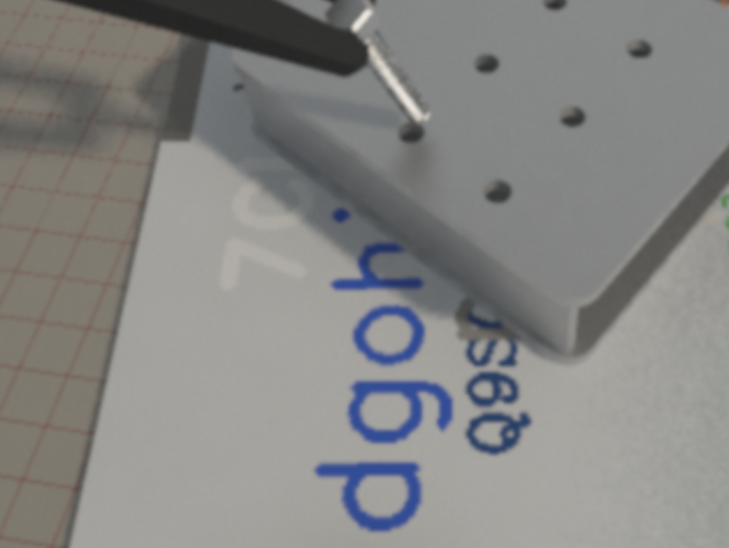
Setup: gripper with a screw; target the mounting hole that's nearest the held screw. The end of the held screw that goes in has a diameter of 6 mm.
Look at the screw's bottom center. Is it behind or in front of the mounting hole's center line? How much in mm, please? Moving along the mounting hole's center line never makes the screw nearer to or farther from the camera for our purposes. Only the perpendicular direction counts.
1 mm behind
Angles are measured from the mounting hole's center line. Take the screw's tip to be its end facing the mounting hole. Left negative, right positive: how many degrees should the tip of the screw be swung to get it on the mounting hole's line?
-17°
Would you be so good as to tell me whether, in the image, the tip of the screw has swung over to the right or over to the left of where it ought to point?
It has swung 17° over to the right.
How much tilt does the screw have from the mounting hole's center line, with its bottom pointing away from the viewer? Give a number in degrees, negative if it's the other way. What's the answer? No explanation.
7
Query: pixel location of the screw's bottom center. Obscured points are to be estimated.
(418, 113)
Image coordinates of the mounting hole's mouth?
(411, 132)
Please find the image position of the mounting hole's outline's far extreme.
(410, 121)
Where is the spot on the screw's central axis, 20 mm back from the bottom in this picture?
(388, 70)
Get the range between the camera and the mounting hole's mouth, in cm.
26.5 cm
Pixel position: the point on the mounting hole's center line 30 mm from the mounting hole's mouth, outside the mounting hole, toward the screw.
(402, 48)
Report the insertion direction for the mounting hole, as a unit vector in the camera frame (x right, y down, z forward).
[0.04, 0.68, 0.74]
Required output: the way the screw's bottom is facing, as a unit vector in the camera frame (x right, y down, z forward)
[0.31, 0.53, 0.79]
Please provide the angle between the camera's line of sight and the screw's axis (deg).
35
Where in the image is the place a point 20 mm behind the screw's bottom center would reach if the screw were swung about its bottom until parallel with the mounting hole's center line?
(413, 57)
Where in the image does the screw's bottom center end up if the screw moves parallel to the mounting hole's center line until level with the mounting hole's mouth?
(420, 128)
